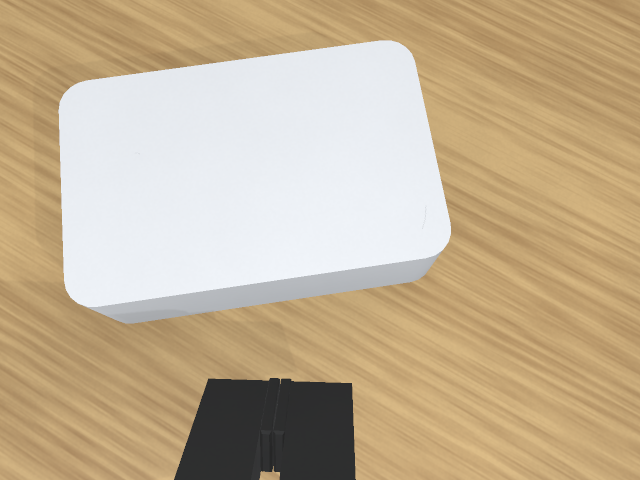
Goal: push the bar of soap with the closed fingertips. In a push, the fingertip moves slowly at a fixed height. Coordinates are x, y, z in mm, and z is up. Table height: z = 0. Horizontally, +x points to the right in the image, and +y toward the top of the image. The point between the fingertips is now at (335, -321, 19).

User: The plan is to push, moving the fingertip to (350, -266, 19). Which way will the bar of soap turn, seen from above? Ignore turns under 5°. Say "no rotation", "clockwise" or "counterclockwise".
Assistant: counterclockwise
